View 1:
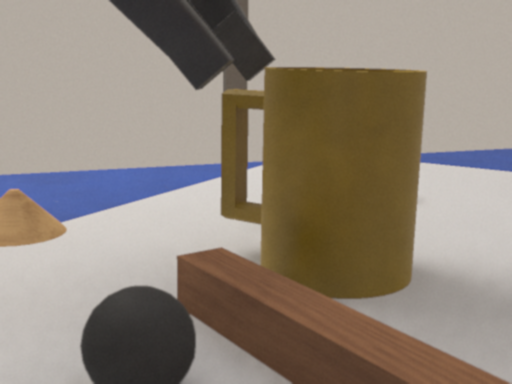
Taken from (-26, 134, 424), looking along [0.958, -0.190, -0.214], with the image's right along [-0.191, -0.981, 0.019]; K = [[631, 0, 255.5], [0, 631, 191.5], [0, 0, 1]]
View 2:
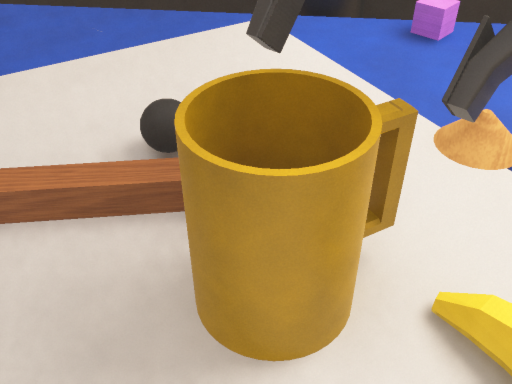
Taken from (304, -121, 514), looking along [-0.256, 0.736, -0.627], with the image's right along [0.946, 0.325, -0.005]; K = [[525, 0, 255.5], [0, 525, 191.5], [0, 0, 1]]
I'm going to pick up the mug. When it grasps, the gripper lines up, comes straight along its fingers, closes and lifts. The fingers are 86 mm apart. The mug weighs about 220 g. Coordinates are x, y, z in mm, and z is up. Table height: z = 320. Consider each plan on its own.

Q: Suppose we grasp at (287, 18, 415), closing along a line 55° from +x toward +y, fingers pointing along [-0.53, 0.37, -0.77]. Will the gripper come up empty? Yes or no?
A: Yes

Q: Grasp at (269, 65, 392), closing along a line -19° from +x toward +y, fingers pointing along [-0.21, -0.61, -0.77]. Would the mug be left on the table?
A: No.

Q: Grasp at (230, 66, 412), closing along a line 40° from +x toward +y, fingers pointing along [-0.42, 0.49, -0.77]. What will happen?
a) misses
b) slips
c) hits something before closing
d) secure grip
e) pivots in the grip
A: b

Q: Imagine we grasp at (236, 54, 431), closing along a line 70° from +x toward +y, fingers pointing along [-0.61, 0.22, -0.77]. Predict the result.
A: The fingers miss it, and close on air.

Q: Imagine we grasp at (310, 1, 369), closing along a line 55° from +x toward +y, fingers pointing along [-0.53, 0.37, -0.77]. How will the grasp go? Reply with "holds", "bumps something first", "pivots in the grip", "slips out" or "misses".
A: misses

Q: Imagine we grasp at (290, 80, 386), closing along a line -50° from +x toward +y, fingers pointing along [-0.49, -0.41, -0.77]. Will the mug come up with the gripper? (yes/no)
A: yes

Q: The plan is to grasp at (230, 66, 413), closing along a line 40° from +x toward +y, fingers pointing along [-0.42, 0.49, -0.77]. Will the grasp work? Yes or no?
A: No

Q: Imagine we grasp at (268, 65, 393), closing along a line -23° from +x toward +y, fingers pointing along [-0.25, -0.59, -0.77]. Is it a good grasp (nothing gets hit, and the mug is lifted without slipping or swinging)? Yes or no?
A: Yes

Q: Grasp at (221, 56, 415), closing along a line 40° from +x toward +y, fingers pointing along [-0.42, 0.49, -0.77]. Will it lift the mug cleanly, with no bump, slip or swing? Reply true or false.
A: false
